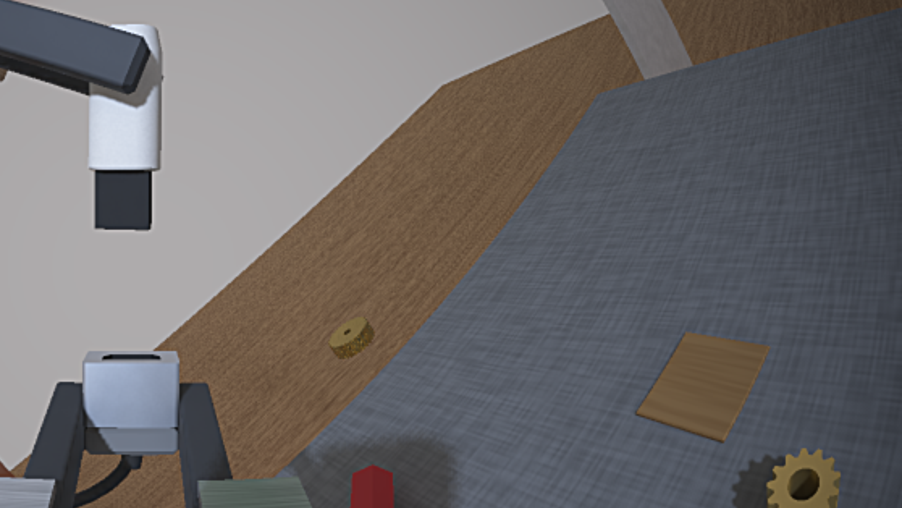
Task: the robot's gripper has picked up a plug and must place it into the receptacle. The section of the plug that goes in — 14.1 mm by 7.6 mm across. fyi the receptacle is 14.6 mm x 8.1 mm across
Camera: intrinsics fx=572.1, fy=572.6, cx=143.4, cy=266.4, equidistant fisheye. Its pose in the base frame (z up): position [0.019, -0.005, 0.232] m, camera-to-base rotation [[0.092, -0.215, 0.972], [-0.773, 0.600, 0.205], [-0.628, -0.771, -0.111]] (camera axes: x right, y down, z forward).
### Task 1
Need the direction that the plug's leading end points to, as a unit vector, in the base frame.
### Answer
[-0.07, 0.63, -0.77]
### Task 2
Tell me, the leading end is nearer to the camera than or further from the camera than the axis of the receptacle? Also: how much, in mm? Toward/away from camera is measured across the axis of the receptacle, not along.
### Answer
Unclear from this view: probably between 4 mm further and 14 mm further. A closer look or another angle would help.
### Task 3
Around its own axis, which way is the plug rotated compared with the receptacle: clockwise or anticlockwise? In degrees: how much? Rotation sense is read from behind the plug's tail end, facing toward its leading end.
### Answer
11 degrees clockwise
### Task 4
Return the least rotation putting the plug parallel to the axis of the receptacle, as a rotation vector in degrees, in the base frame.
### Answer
[-1, 5, 4]
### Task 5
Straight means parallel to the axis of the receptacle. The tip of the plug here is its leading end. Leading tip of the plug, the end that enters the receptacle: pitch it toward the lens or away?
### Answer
Toward the lens
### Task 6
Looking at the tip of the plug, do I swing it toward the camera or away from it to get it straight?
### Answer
Toward
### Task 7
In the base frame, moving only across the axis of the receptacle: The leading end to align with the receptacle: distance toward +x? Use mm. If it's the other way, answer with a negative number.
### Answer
-5
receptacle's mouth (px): (131, 356)
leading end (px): (124, 228)
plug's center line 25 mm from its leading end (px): (125, 132)
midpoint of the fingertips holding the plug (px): (149, 80)
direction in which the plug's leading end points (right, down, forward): [-0.01, 0.99, 0.15]
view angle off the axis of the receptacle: 79 degrees
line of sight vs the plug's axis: 85 degrees
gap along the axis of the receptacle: 33 mm
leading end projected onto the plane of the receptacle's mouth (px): (124, 352)
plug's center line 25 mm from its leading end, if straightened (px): (124, 134)
